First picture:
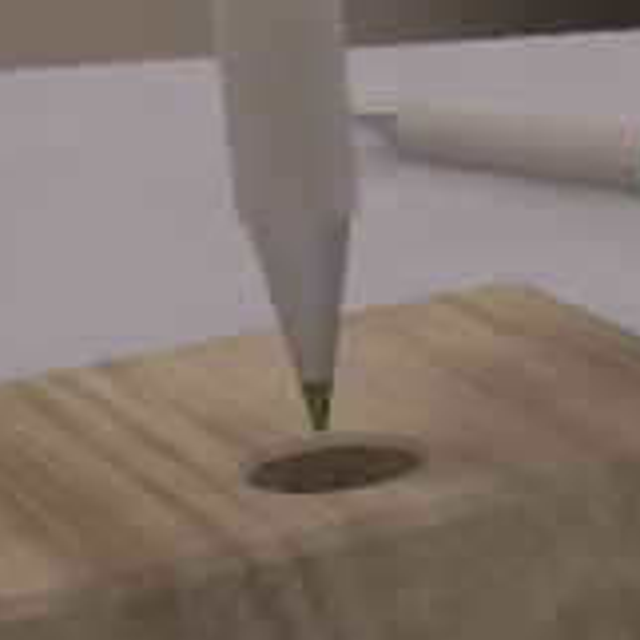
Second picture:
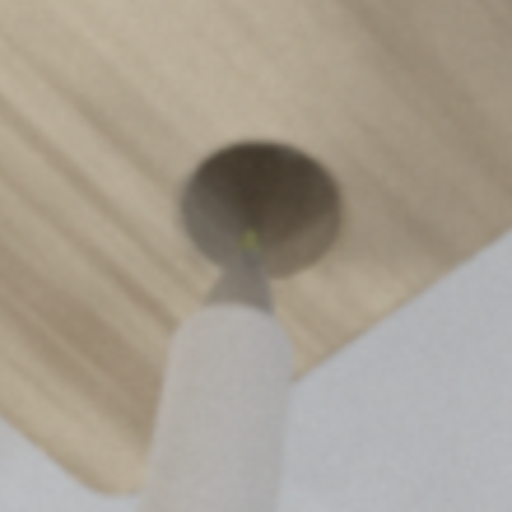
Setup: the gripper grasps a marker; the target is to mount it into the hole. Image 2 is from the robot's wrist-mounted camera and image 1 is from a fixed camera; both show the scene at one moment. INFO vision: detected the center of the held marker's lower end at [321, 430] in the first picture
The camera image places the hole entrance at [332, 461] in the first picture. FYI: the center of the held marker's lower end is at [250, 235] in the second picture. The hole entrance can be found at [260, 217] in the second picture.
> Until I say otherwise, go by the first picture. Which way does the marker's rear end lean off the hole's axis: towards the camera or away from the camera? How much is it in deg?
0.0°
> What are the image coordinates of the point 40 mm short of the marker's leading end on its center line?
[283, 66]
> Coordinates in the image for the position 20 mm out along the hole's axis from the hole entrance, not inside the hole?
[314, 284]
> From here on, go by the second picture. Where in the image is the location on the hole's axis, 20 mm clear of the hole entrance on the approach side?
[246, 313]
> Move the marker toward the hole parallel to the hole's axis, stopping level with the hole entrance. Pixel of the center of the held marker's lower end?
[253, 218]
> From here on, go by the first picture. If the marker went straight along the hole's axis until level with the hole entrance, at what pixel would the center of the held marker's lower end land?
[324, 462]
